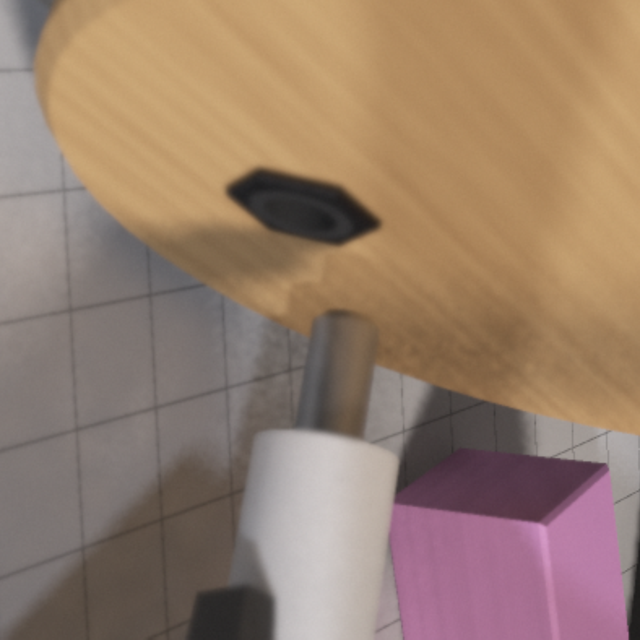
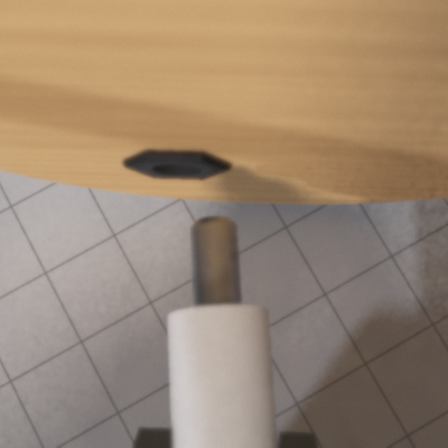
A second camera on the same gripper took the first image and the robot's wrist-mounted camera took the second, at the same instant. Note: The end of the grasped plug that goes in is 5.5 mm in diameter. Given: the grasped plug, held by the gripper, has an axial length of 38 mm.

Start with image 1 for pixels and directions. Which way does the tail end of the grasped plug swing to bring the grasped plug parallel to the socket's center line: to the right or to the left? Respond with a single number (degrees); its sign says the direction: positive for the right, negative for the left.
-6

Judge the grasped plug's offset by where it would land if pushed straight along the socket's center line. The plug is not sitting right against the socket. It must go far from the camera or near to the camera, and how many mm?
Near to the camera, by 1.4 mm.

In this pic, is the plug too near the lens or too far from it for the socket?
Too far

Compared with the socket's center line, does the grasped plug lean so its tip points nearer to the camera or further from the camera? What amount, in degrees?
1° nearer

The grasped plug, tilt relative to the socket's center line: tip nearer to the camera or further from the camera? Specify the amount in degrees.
1° nearer
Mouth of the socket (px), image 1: (300, 214)
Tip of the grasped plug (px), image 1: (347, 316)
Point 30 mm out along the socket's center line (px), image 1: (195, 573)
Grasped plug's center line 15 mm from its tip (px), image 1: (318, 499)
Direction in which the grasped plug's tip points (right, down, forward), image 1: [0.16, -0.92, 0.35]
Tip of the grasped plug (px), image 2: (213, 220)
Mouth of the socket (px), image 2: (177, 169)
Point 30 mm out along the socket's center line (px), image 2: (166, 423)
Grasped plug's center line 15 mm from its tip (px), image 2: (219, 349)
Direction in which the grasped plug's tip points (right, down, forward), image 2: [-0.05, -0.94, 0.33]
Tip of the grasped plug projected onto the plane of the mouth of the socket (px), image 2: (215, 163)
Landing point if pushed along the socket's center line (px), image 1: (368, 240)

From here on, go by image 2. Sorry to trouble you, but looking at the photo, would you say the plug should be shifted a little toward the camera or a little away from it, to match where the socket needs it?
away

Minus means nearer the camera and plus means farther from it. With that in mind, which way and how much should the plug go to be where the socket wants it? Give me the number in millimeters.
+4.1 mm
